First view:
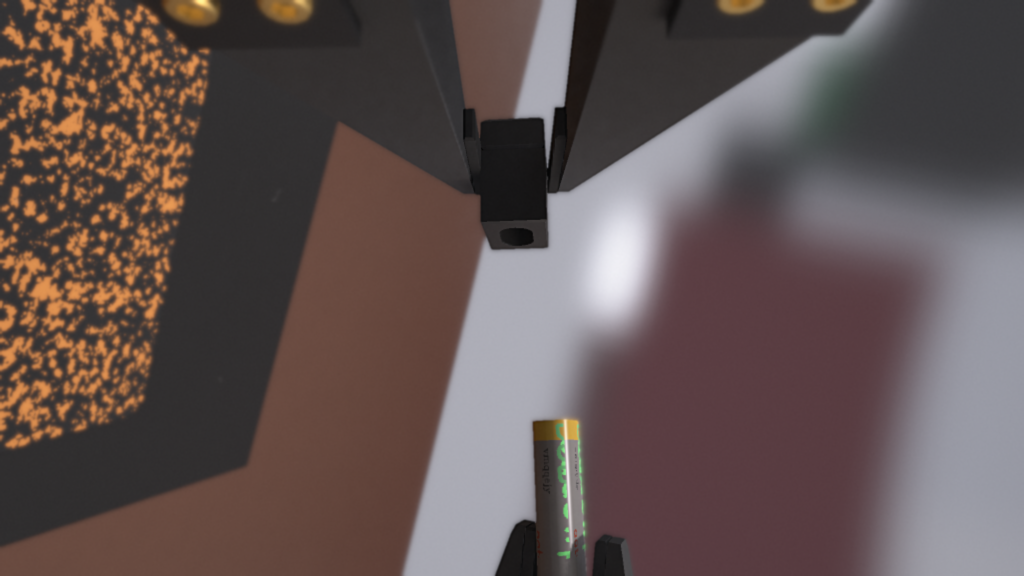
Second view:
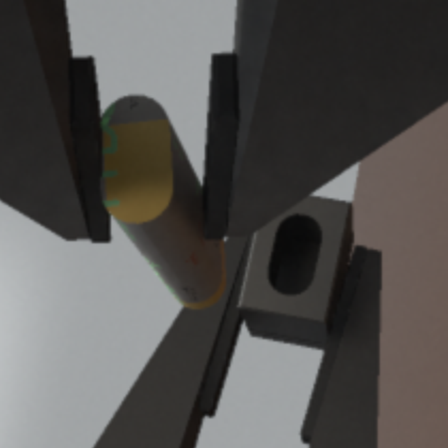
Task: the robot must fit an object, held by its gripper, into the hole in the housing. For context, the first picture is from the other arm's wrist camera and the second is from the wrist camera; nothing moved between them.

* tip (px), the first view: [555, 420]
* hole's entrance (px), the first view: [516, 237]
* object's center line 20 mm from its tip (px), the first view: [561, 536]
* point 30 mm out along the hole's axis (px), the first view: [518, 375]
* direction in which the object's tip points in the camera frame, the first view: [-0.03, -0.97, 0.25]
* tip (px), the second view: [196, 259]
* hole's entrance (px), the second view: [294, 254]
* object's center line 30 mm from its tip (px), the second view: [153, 188]
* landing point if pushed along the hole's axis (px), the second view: [229, 323]
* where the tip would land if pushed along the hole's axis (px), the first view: [550, 216]
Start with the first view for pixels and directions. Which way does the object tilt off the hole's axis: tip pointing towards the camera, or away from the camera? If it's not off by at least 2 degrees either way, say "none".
none
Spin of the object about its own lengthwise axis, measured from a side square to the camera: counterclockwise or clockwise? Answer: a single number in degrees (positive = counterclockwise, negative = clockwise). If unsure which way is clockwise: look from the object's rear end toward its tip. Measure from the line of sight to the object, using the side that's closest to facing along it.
16
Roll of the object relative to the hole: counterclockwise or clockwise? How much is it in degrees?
counterclockwise, 16 degrees
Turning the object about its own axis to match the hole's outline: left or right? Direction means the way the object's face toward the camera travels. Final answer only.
right
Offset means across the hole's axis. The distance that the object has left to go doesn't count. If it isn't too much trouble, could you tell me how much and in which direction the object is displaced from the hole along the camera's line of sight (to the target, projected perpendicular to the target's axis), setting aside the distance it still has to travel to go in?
13 mm toward the camera
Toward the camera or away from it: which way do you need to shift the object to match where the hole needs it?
Away
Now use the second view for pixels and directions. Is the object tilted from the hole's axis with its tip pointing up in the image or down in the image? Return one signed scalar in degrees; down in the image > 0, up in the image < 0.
0
